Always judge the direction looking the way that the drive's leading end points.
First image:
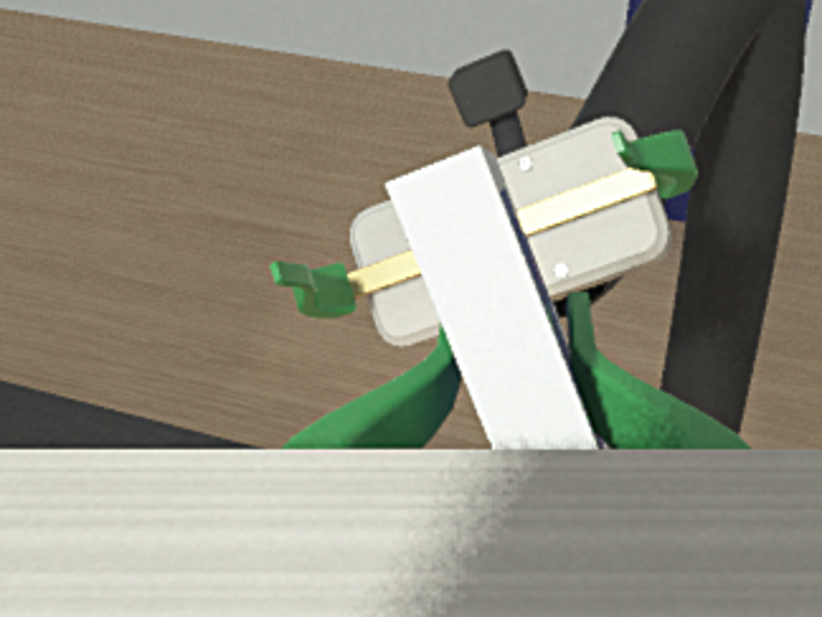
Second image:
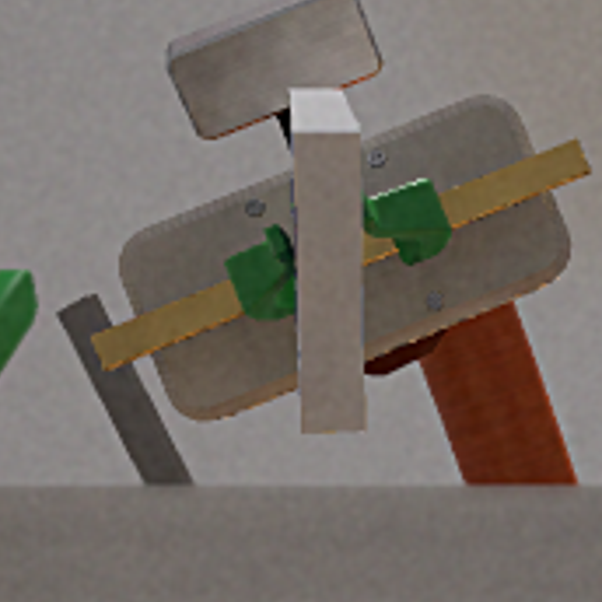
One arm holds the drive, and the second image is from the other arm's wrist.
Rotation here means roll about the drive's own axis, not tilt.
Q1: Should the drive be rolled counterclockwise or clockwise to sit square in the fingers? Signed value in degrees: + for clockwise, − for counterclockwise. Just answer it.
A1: 21
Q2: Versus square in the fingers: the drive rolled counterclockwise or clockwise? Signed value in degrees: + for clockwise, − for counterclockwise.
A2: -21
